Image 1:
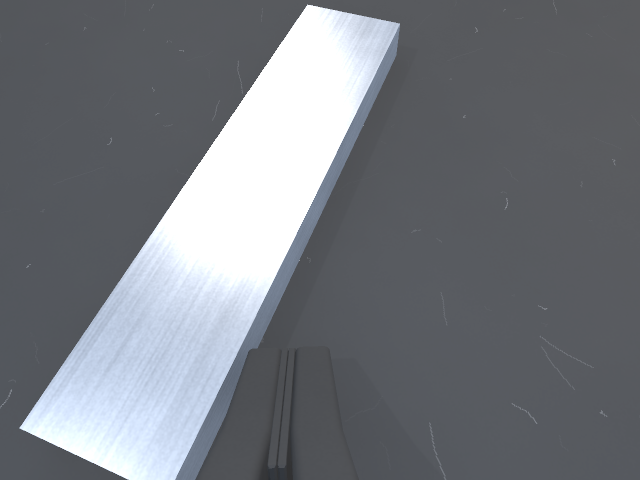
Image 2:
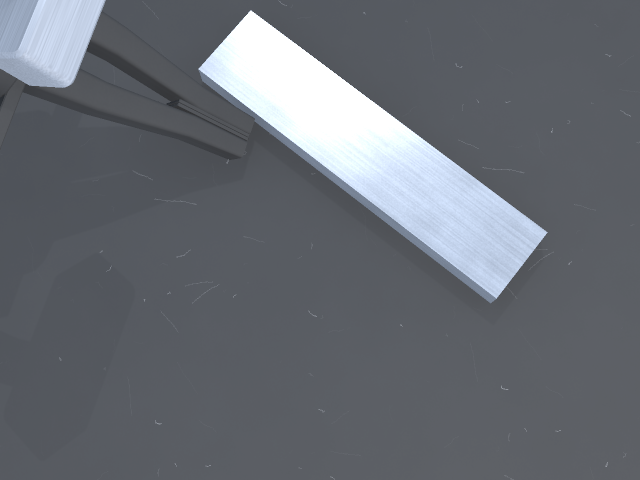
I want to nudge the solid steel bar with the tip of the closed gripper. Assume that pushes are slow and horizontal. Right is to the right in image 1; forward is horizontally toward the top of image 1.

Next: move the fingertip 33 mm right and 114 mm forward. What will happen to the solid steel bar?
It slides along with almost no turn.

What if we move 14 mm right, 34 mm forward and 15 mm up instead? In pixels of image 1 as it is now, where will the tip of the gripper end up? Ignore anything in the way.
(340, 228)
